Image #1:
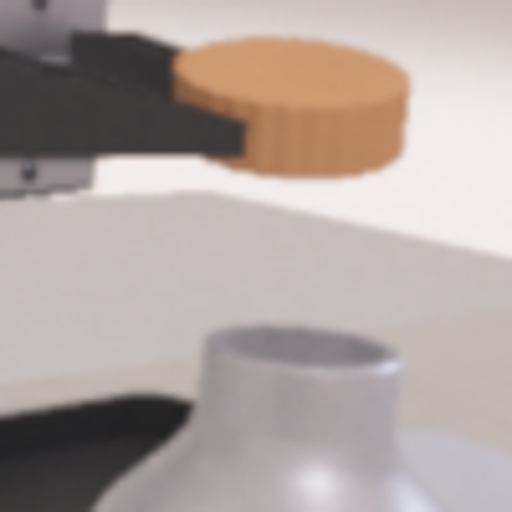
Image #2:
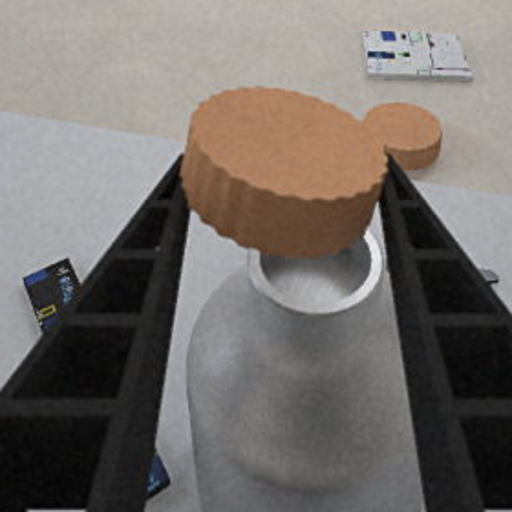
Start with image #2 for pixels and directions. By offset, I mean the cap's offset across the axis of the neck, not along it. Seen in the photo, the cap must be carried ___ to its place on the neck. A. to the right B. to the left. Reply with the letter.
A
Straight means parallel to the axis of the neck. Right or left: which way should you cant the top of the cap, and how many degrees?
Left, 12 degrees
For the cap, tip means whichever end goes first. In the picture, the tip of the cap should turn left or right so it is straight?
right
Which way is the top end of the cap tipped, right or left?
It's tipped right.
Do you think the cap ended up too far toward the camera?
Yes
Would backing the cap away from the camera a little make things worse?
No
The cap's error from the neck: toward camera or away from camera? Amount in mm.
Toward camera, 14.7 mm.
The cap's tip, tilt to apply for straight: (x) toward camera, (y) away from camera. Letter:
y
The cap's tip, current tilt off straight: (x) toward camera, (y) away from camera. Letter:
x
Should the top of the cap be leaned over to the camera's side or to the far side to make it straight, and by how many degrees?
To the camera's side, 7 degrees.
